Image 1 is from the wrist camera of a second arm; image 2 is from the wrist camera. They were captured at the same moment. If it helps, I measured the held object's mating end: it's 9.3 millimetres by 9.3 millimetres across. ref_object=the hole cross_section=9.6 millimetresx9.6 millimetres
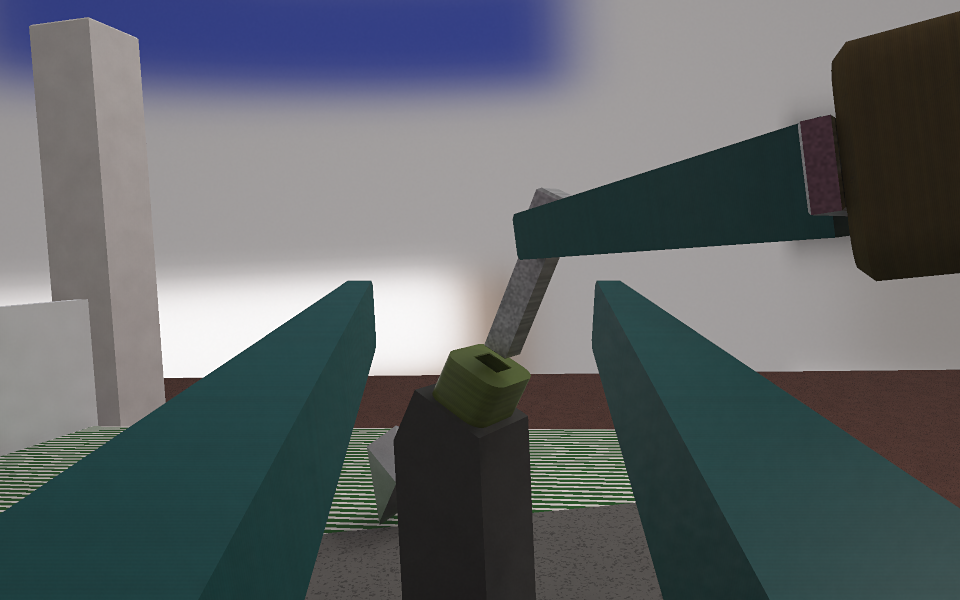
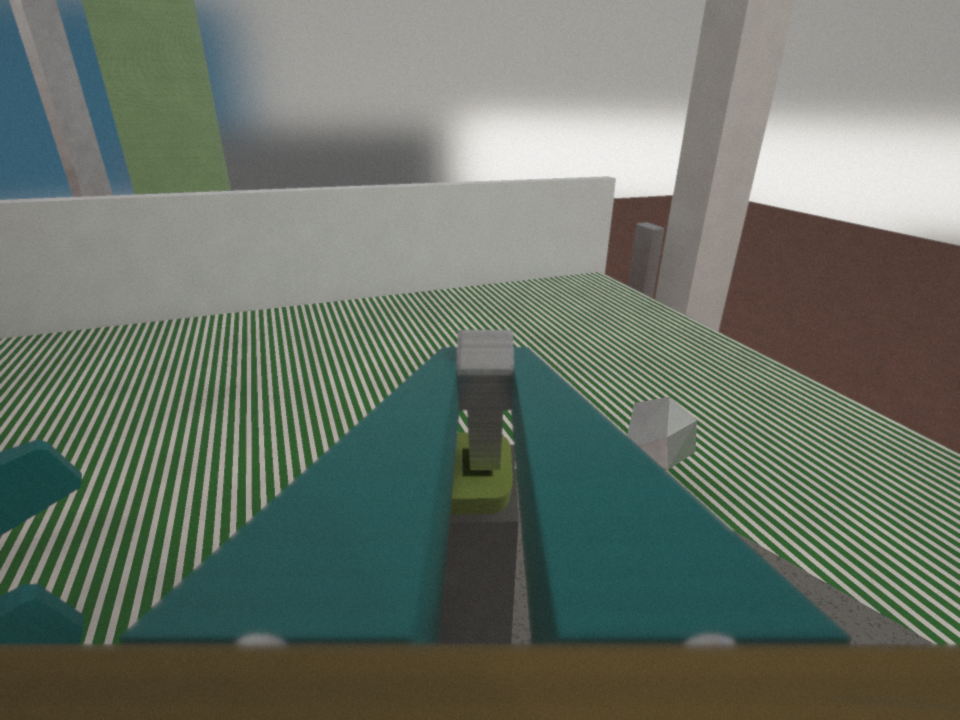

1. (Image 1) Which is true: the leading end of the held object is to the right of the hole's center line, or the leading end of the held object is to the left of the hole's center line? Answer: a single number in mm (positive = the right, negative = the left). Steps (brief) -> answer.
Tip at (501, 350), hole at (492, 362)
Gap along the axis ≈ 4.5 mm
Pushed straight in, it lands at (496, 361)
Its miss has a component of 3.2 px to the right
Scale that way ≈ 2.96 px/mm
Offset = 3.2 / 2.96 = 1.1 mm
=> +1.1
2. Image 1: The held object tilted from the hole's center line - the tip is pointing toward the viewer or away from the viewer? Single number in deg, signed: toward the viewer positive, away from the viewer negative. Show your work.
Tip at (501, 350)
50 mm back along its center line: (556, 213)
If it were straight, that would be at (563, 216)
The difference has a component of 0.4 px toward the viewer
At about 0.54 px/mm, that's 0.4 / 0.54 = 0.7 mm
Its back end leans asin(0.7 / 50) = 1° that way, so its tip points away from the viewer
=> -1
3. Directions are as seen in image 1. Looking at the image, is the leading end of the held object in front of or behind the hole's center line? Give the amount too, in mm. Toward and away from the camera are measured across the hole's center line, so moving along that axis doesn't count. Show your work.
Image 1: tip at (501, 350), hole at (492, 362)
Image 2: tip at (485, 456), hole at (477, 461)
Let g be the gap along the axis, d the offset away from image 1's camera, and s the offset to the right in image 1
s ≈ 1.1 mm
In image 1 it looks 5.0 mm out along the axis: 0.92 g + 0.39 d = 5.0
In image 2 it looks 2.5 mm across the axis (right is positive): 0.89 d + 0.46 s = 2.5
Solving: g = 4.5 mm, d = 2.2 mm
=> 2.2 mm behind
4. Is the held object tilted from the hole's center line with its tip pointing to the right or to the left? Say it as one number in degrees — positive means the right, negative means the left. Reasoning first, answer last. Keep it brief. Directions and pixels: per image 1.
Tip at (501, 350)
50 mm back along its center line: (556, 213)
If it were straight, that would be at (563, 216)
The difference has a component of 7.4 px to the left
At about 3.18 px/mm, that's 7.4 / 3.18 = 2.3 mm
Its back end leans asin(2.3 / 50) = 3° that way, so its tip points to the right
=> +3
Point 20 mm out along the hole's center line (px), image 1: (516, 311)
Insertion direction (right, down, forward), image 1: [-0.38, 0.87, 0.32]
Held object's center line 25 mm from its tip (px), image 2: (485, 417)
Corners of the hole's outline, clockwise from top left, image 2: (462, 448), (491, 448), (492, 475), (462, 476)
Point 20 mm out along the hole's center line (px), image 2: (478, 434)
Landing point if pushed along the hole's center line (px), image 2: (484, 462)
